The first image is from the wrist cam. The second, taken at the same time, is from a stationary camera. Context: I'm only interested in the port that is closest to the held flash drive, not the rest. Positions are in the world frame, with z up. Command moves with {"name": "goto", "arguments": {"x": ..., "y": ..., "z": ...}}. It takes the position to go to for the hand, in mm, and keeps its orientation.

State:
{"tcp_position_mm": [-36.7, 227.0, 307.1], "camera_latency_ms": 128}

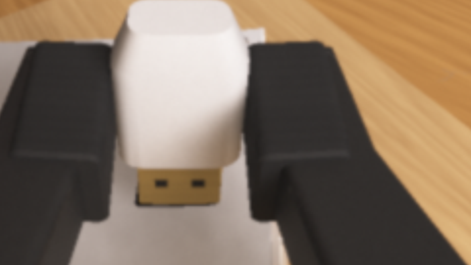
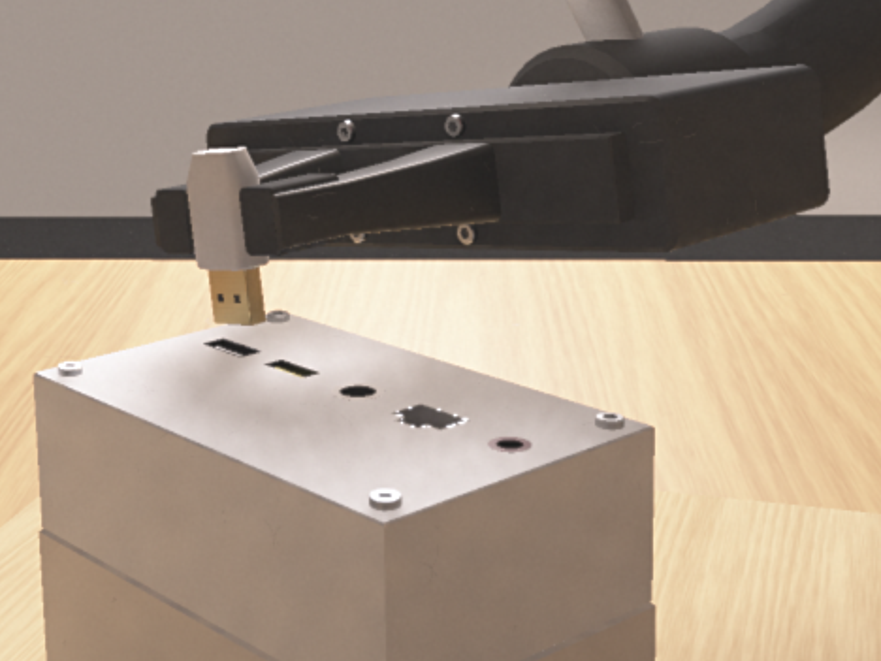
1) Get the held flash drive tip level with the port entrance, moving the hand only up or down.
{"name": "goto", "arguments": {"x": -36.7, "y": 227.0, "z": 302.7}}

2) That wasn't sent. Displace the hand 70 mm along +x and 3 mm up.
{"name": "goto", "arguments": {"x": 33.3, "y": 227.0, "z": 310.1}}
